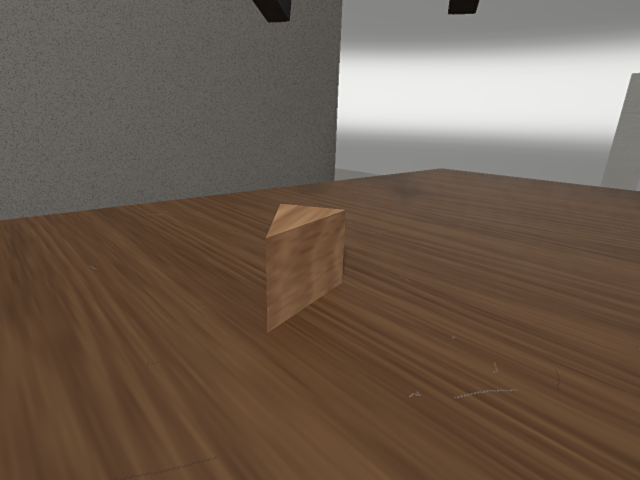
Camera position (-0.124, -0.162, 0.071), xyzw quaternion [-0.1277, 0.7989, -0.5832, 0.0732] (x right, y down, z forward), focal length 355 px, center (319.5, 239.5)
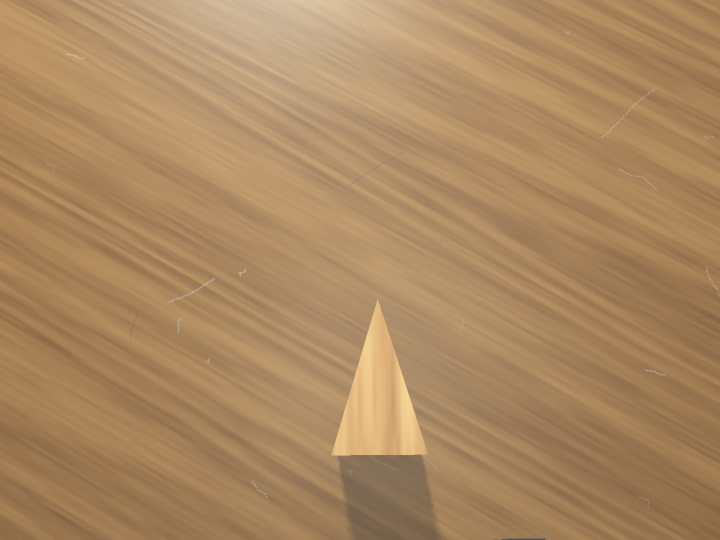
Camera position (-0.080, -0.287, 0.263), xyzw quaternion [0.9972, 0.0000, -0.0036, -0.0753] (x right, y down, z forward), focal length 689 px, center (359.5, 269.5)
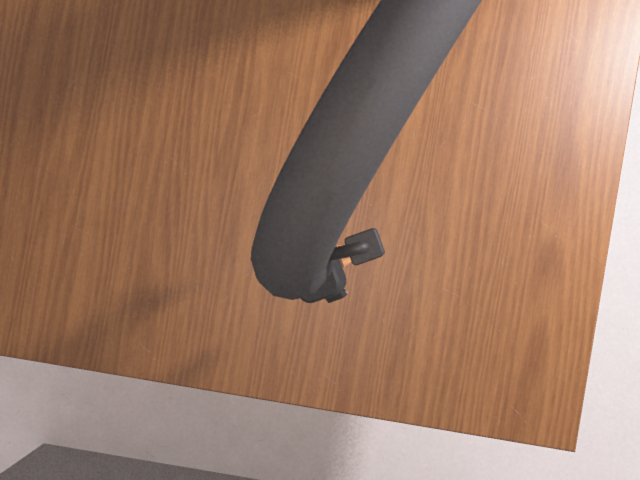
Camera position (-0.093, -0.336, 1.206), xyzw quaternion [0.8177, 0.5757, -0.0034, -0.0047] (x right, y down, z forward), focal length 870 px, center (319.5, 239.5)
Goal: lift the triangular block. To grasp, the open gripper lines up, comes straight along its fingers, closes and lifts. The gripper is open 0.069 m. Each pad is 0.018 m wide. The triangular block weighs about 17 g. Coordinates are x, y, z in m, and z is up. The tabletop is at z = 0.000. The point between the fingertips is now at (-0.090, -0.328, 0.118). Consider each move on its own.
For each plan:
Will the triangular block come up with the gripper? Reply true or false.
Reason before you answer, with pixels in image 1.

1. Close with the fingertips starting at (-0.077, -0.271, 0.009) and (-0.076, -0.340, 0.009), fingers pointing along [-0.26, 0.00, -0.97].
Open fingertips: (280, 300) and (327, 244)
Their height above the table: 0.009 m
Way in: a finger hits the triangular block at (269, 232).
Answer: false

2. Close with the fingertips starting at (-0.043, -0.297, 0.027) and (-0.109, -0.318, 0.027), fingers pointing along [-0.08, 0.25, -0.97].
Open fingertips: (230, 226) and (385, 230)
Their height above the table: 0.027 m
Way in: clear.
The fingers overlap it by 0.011 m from their tips.
Width at the pads: 0.029 m
Once gripped, the pads press on it head-on.
Weight: about 17 g
Center of mass: (299, 255)
The pads can hold that.
Answer: true

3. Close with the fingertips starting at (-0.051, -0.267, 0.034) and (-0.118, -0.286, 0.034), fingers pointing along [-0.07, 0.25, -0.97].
Open fingertips: (207, 231) and (401, 238)
Their height above the table: 0.034 m
Way in: clear.
The fingers overlap it by 0.004 m from their tips.
Width at the pads: 0.013 m
Once gripped, the pads press on it about 20° from head-on.
Weight: about 17 g
Center of mass: (299, 255)
The pads can hold that.
Answer: true

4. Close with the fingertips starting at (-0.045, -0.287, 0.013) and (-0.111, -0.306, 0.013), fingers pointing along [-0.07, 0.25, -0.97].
Open fingertips: (224, 263) and (384, 269)
Their height above the table: 0.013 m
Way in: clear.
The fingers overlap it by 0.026 m from their tips.
Width at the pads: 0.029 m
Once gripped, the pads press on it head-on.
Weight: about 17 g
Center of mass: (299, 255)
The pads can hold that.
Answer: true

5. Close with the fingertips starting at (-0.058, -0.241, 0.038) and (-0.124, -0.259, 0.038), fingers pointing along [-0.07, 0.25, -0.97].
Open fingertips: (171, 241) and (419, 251)
Their height above the table: 0.038 m
Way in: clear.
Between the pads: nothing. They close 0.008 m to the side of it.
Answer: false

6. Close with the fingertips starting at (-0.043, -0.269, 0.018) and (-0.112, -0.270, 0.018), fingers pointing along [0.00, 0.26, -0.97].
Open fingertips: (194, 265) and (376, 293)
Their height above the table: 0.018 m
Way in: clear.
The fingers overlap it by 0.020 m from their tips.
Width at the pads: 0.012 m
Once gripped, the pads press on it about 20° from head-on.
Weight: about 17 g
Center of mass: (299, 255)
The pads can hold that.
Answer: true

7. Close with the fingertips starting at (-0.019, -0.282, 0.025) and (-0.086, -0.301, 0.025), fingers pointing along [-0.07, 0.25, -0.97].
Open fingertips: (163, 233) and (325, 239)
Their height above the table: 0.025 m
Way in: a finger hits the triangular block at (333, 208).
Answer: false

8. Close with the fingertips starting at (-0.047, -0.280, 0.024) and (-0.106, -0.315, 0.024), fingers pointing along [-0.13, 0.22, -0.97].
Open fingertips: (216, 243) and (377, 236)
Their height above the table: 0.024 m
Way in: clear.
The fingers overlap it by 0.014 m from their tips.
Width at the pads: 0.033 m
Once gripped, the pads press on it about 5° from head-on.
Weight: about 17 g
Center of mass: (299, 255)
The pads can hold that.
Answer: true
